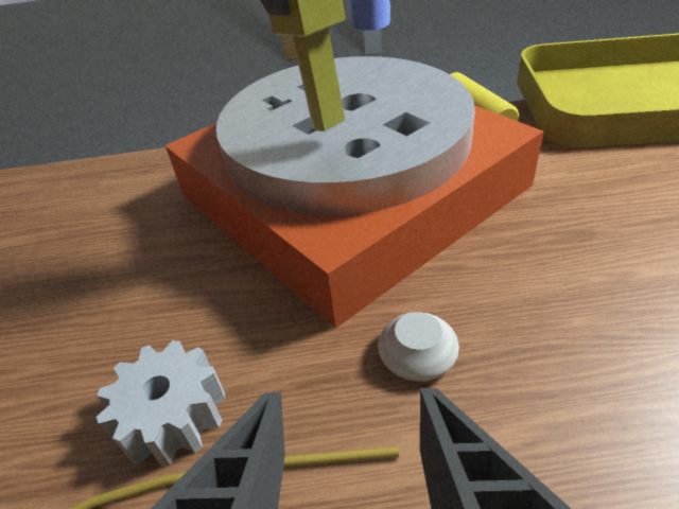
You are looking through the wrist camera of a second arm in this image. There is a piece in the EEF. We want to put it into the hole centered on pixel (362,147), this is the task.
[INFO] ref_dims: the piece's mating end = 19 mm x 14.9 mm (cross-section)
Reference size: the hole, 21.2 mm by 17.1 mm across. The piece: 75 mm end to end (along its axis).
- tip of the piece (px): (329, 124)
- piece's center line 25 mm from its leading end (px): (320, 80)
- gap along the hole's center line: 12 mm
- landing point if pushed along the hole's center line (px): (331, 143)
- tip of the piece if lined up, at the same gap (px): (360, 128)
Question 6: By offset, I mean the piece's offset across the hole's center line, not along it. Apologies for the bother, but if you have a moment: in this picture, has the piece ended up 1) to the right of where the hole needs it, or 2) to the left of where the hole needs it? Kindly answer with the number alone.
2
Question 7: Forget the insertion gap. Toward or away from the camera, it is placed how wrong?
Too far away from the camera
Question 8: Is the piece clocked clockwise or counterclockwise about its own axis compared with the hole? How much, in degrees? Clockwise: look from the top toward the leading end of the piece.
3° counterclockwise
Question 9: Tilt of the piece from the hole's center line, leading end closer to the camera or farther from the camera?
closer
